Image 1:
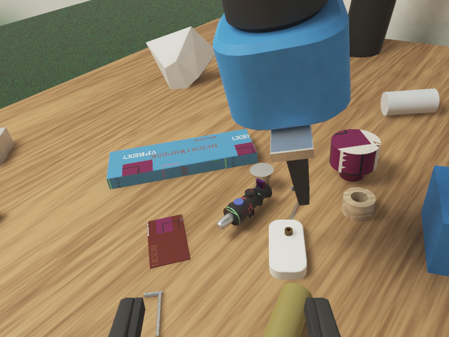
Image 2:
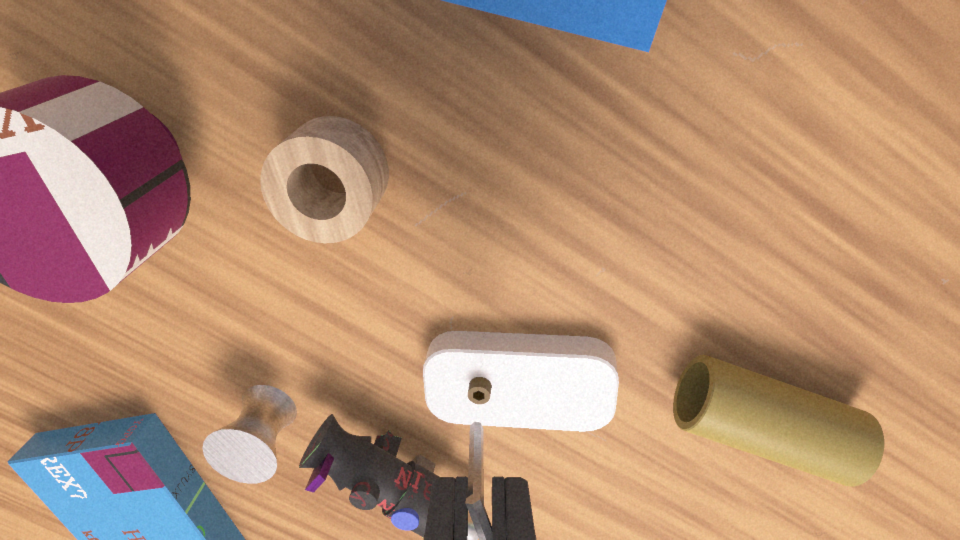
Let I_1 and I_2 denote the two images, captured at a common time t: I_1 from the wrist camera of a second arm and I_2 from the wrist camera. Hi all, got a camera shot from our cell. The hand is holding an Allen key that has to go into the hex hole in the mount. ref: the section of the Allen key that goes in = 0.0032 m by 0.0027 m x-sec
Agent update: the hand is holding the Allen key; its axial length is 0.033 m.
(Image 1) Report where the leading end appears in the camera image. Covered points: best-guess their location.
(290, 218)

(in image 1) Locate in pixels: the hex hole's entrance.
(288, 229)

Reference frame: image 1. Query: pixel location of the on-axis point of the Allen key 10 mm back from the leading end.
(295, 209)

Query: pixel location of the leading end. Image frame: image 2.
(476, 426)

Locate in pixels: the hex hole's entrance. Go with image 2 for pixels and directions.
(478, 395)

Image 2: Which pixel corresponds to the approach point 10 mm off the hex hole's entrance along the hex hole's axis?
(474, 424)

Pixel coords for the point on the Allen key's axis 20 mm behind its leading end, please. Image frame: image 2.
(476, 473)

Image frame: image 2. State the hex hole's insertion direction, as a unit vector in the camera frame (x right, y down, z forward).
[0.11, -0.50, 0.86]

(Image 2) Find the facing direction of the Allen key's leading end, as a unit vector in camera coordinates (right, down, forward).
[0.00, -0.21, 0.98]

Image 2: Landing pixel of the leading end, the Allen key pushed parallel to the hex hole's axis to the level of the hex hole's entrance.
(482, 391)

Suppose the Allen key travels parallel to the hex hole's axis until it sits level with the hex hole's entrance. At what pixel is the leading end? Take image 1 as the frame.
(290, 230)

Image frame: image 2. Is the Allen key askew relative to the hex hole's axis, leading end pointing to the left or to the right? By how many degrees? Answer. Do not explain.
4° left

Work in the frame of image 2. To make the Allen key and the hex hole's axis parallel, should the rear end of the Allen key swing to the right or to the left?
Left

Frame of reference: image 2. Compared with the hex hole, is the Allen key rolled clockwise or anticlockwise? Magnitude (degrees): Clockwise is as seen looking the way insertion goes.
18° anticlockwise

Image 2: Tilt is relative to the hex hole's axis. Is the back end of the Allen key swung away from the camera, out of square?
No

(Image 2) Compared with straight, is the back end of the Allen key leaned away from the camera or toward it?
Toward the camera

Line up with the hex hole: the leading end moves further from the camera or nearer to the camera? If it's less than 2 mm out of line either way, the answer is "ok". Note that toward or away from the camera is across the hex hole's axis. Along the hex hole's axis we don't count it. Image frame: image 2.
ok
